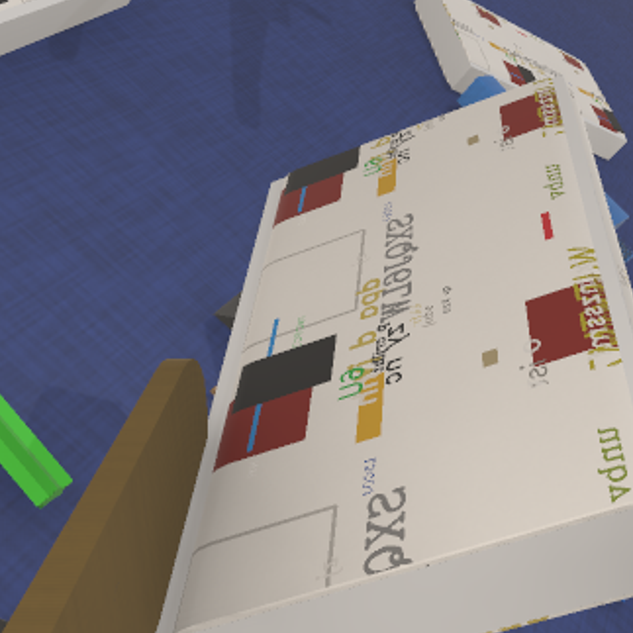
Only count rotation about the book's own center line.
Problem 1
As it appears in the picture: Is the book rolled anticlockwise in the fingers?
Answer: Yes
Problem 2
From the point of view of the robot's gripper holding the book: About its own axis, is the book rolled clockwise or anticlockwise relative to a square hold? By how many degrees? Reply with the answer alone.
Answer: Anticlockwise, 23 degrees
